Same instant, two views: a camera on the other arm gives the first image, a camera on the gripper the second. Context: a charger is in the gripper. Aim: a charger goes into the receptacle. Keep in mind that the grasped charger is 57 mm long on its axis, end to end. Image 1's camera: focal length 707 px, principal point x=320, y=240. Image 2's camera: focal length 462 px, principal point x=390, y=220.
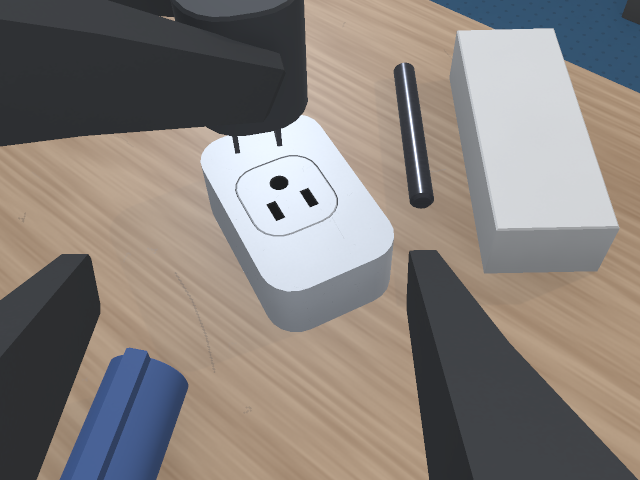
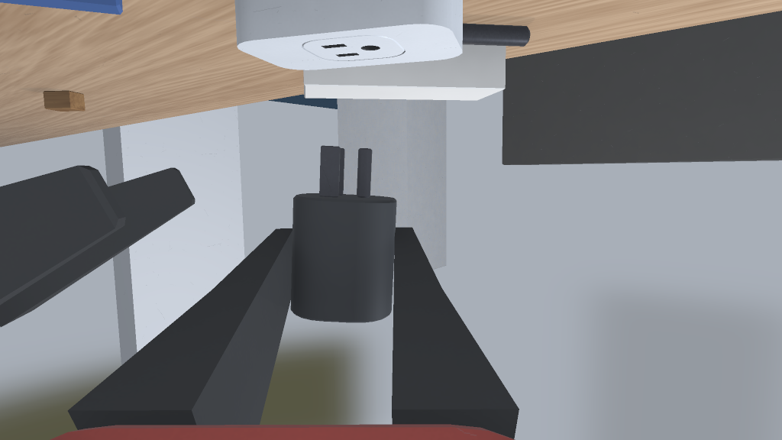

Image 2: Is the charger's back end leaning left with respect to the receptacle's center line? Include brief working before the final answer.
Tip at x=348, y=147
50 mm back along its center line: x=343, y=289
If it were straight, that would be at x=351, y=290
The difference has a component of 8.4 px left
At about 2.83 px/mm, that's 8.4 / 2.83 = 3.0 mm
Its back end leans asin(3.0 / 50) = 3° that way, so its tip points right
So: Yes
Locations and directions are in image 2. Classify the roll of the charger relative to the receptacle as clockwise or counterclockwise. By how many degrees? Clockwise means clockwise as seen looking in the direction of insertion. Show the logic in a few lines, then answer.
Across its tip, its midline runs from x=324, y=146 to x=372, y=148
Matched to the receptacle, that would run from x=326, y=146 to x=370, y=148
So it's rolled about 15° clockwise
So: Clockwise, 15 degrees
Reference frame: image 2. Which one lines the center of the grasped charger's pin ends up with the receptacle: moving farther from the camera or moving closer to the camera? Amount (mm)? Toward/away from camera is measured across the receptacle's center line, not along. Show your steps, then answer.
Image 2: tip at x=348, y=147, receptacle at x=354, y=49
Image 1: tip at x=254, y=130, receptacle at x=286, y=194
Let g be the gap along the axis, d the offset away from image 2's camera, and s the offset to the right in image 2
s ≈ -3.0 mm
In image 2 it looks 31.6 mm out along the axis: 0.97 g + 0.24 d = 31.6
In image 1 it looks -7.7 mm across the axis (right is positive): 1.0 d - 0.01 s = -7.7
Solving: g = 34.5 mm, d = -7.7 mm
So: Farther, 7.7 mm
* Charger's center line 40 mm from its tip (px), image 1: x=240, y=25
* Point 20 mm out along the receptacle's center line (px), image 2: x=355, y=107
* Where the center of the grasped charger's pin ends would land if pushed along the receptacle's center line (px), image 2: x=345, y=43
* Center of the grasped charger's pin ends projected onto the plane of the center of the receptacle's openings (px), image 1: x=264, y=202
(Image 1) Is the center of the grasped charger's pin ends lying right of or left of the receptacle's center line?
Left
